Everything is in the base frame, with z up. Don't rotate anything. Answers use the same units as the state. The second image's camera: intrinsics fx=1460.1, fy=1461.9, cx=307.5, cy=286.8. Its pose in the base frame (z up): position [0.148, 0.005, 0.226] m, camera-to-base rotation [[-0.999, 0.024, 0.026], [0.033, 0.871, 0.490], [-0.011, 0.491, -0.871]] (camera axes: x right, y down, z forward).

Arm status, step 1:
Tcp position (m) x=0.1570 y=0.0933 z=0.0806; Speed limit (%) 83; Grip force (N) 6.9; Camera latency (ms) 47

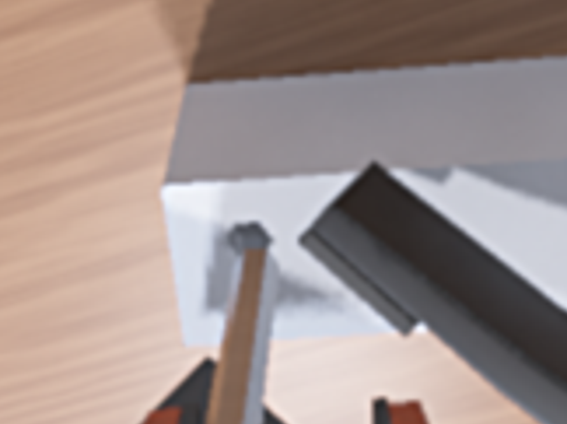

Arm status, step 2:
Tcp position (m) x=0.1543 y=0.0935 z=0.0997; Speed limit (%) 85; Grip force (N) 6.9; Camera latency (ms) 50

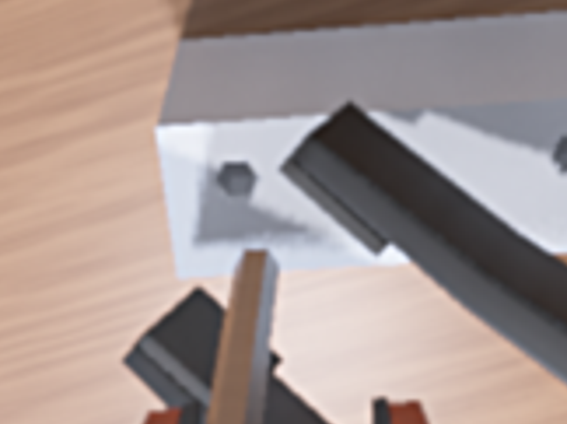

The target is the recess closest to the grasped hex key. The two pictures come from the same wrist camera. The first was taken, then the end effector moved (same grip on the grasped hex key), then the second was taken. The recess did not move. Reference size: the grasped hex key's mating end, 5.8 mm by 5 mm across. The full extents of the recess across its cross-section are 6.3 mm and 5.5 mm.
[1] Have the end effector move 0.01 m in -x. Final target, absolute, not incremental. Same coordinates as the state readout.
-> x=0.1443 y=0.0935 z=0.0997
